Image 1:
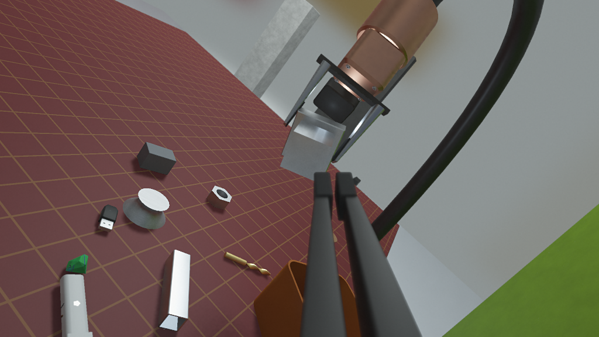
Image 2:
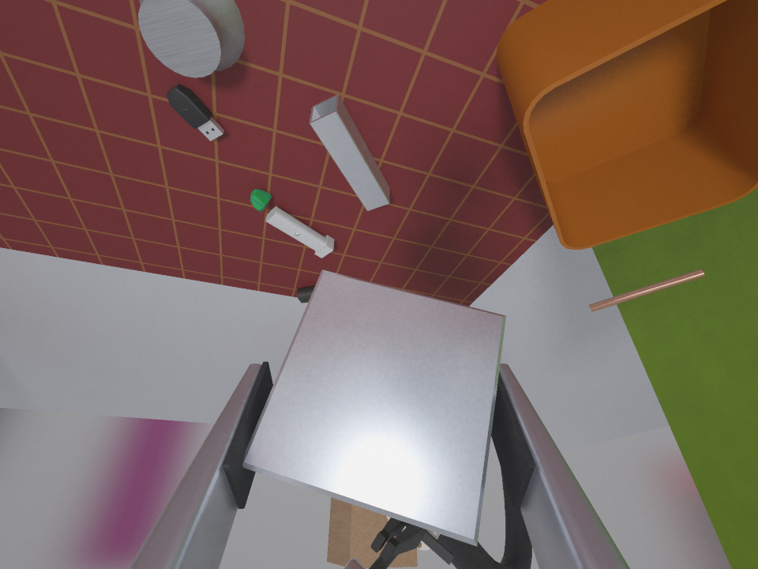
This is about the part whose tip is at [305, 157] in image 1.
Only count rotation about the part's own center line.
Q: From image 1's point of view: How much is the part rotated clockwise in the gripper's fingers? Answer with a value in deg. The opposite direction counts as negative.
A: -16
